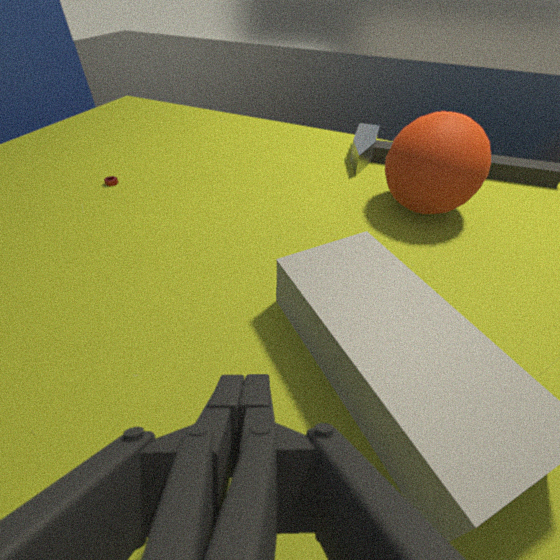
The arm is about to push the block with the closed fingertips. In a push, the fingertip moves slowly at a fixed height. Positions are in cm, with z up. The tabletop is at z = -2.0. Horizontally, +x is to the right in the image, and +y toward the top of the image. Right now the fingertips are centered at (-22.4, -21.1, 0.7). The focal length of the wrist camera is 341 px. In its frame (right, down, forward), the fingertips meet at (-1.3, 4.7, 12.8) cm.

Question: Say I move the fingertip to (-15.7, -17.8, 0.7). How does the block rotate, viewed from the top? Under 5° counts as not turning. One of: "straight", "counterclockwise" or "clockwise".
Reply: straight

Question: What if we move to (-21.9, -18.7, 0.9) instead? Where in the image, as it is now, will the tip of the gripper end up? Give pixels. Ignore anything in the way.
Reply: (260, 349)

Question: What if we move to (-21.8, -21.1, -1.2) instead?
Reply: (261, 425)

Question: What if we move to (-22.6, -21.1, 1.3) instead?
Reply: (236, 395)

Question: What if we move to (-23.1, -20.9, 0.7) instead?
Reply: (227, 400)

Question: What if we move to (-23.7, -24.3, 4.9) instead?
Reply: (160, 455)

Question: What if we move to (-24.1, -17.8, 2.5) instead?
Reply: (205, 306)
